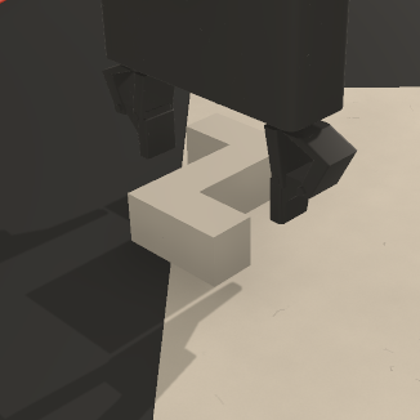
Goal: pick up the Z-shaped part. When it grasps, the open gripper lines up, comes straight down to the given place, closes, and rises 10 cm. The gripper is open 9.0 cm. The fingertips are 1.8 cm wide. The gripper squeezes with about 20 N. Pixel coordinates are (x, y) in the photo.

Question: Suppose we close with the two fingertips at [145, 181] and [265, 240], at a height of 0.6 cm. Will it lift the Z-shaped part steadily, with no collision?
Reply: Yes.
